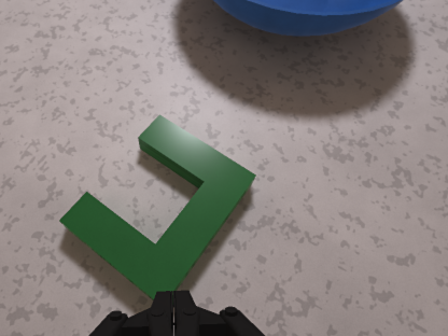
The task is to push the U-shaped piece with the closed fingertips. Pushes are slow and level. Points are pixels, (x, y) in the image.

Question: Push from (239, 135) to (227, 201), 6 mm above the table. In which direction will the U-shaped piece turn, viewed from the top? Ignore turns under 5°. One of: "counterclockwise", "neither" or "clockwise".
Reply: clockwise

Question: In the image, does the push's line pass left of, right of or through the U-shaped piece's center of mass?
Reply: Right of it
